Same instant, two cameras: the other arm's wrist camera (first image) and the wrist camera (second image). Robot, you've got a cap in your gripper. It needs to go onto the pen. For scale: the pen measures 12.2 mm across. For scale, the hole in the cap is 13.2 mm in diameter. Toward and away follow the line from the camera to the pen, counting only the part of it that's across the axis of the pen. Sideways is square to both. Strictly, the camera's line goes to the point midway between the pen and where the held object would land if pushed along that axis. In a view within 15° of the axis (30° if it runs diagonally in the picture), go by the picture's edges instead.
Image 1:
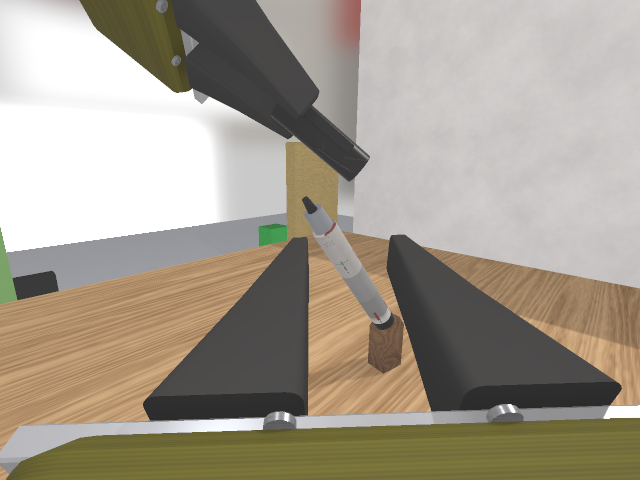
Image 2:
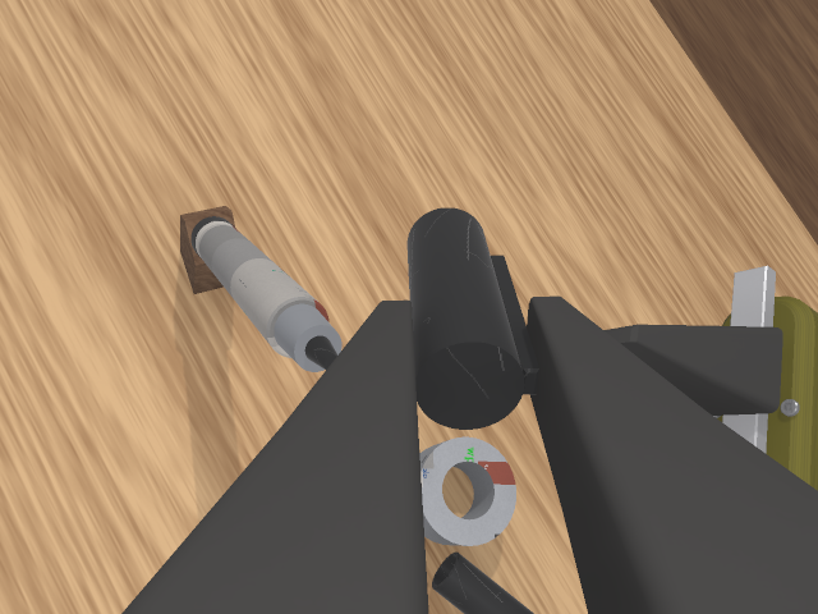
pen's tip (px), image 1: (304, 198)
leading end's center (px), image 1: (359, 169)
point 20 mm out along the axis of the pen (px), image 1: (285, 168)
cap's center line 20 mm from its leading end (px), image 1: (327, 142)
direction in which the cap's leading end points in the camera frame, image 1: [0.77, 0.61, 0.18]
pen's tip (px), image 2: (332, 364)
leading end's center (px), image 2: (446, 243)
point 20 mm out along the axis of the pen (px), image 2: (371, 405)
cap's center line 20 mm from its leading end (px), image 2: (453, 291)
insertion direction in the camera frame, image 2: [-0.45, -0.31, 0.84]
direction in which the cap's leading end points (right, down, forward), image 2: [-0.02, -0.52, 0.86]
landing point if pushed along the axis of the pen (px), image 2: (436, 238)
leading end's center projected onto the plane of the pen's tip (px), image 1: (362, 176)
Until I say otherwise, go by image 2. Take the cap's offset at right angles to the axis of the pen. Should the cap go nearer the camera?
Yes
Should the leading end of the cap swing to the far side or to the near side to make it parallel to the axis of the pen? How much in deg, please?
12 degrees to the near side
